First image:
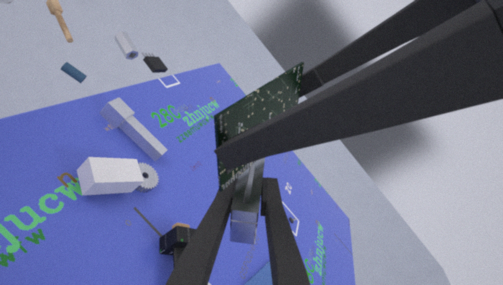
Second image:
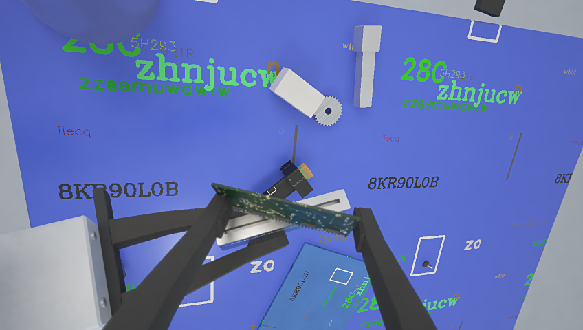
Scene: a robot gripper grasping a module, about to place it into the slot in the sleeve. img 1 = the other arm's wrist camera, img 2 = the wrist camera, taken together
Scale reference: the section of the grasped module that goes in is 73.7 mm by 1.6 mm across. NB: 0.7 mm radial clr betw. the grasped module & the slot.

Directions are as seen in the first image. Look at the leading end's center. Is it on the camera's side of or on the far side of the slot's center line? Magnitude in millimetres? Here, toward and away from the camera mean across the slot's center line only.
0 mm
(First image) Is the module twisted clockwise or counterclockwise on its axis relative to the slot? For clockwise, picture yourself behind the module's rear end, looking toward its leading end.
Clockwise
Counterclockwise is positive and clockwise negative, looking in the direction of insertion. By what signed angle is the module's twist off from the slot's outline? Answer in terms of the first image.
-30.5°
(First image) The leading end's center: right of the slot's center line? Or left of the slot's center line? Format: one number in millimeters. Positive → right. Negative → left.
5
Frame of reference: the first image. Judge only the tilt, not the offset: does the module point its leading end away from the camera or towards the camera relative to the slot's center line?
Away
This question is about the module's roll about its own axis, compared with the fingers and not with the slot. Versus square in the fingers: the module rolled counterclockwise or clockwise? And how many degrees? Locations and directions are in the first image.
Clockwise, 8.1°
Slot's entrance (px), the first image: [253, 158]
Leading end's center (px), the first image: [262, 154]
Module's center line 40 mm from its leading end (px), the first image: [265, 93]
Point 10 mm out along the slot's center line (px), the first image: [254, 144]
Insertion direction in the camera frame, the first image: [-0.07, 0.83, 0.55]
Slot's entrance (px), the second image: [284, 215]
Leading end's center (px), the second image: [286, 221]
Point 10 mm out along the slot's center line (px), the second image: [285, 211]
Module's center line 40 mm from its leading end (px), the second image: [284, 203]
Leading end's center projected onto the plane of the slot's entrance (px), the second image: [285, 223]
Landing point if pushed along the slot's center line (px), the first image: [261, 159]
